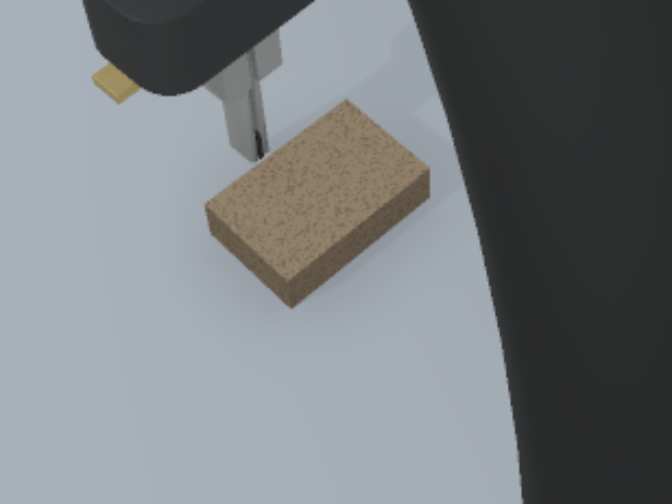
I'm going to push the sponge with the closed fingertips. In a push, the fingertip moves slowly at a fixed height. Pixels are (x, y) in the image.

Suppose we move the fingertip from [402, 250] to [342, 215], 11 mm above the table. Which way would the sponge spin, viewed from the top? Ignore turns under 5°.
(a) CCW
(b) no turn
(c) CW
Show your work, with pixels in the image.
In the image, it goes mostly left.
The center of mass is at [319, 200].
The push's line passes through the center of mass.
Pushing left, through the center of mass, slides it with almost no turn.
Answer: b
